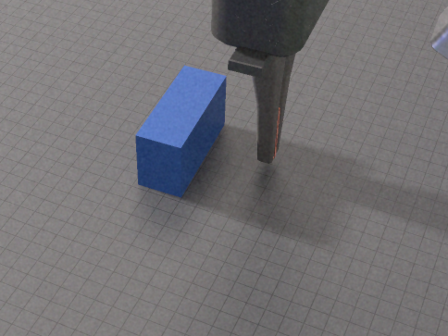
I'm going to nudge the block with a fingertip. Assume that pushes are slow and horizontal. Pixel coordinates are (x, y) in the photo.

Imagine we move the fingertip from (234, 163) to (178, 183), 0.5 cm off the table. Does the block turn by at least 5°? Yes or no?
Yes
